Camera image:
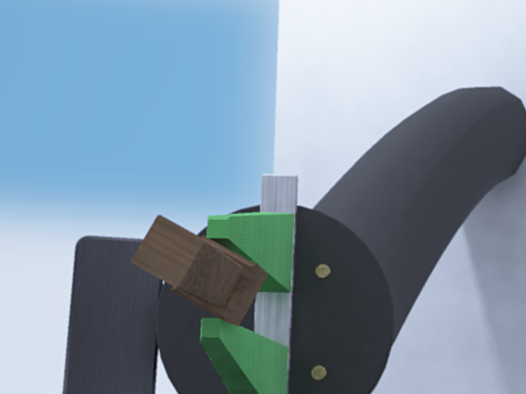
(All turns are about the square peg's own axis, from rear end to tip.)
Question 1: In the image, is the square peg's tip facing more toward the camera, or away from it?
Toward
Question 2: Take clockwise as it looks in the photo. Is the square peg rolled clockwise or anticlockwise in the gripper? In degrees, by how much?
27° clockwise
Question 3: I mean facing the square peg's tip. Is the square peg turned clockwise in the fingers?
Yes
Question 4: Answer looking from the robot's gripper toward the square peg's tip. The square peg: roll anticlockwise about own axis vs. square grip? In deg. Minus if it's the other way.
+27
